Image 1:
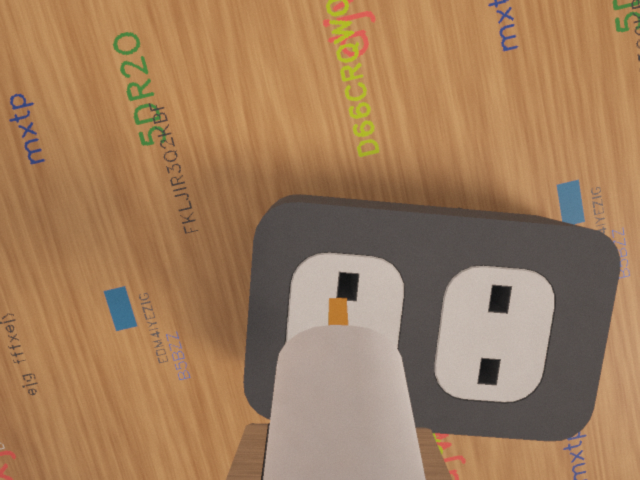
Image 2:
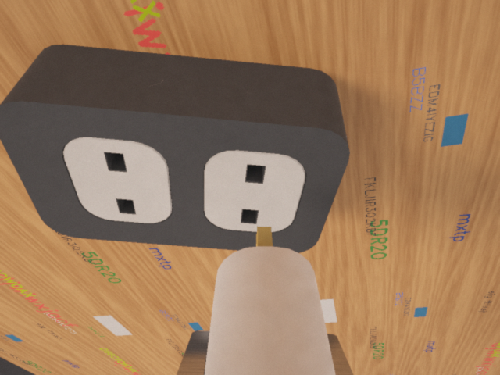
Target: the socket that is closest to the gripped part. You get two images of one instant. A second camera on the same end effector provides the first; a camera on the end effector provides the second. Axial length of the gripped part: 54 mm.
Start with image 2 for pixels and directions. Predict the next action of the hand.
Tilt the gripped part's back end 19° to the far side, pivoting on its leading end. Twist it 4° clockwise, as seen from its back end. Shift the gripped part 4 mm left and 3 mm to the near side. Then guide it straight in.
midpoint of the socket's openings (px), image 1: (343, 323)
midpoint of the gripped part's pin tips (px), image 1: (335, 346)
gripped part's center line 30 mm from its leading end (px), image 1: (338, 453)
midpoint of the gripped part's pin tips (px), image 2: (262, 264)
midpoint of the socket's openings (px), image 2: (252, 196)
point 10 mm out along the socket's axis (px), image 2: (251, 220)
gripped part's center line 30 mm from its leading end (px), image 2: (264, 348)
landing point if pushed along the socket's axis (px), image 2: (263, 202)
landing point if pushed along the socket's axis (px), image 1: (330, 314)
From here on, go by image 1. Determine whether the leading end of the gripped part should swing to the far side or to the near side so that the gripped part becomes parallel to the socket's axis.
far side
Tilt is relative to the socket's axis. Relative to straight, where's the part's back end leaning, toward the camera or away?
It's leaning away from the camera.
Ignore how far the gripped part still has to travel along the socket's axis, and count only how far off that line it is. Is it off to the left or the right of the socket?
left
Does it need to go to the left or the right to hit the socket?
right
